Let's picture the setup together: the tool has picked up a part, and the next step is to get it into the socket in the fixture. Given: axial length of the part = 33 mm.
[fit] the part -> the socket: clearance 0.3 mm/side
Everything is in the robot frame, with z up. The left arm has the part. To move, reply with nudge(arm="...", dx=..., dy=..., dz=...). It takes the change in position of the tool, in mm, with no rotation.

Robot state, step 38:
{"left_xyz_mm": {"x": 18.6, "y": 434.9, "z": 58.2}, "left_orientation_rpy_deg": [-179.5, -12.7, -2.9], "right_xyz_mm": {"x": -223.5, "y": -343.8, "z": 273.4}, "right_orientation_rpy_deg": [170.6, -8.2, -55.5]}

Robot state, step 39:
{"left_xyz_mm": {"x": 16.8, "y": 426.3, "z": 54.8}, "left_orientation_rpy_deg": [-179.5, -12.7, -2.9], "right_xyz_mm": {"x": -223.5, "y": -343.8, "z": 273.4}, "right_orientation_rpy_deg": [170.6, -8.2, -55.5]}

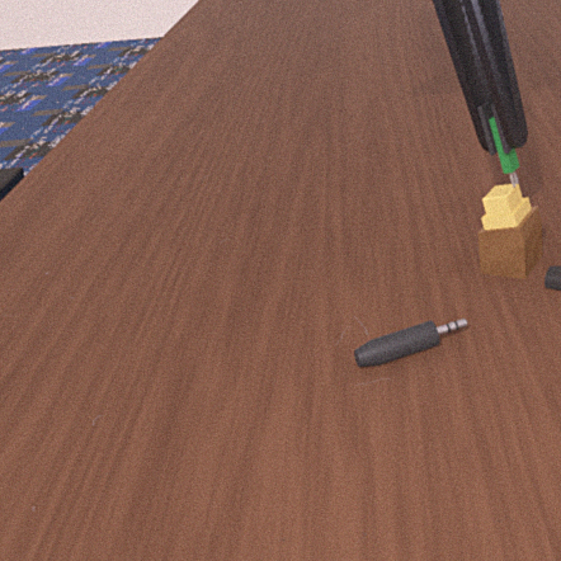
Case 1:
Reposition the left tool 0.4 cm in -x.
nudge(arm="left", dx=-4.0, dy=0.0, dz=0.0)
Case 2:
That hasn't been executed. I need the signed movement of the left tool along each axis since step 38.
{"x": -1.8, "y": -8.6, "z": -3.4}
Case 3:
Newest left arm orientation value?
[-179.5, -12.7, -2.9]
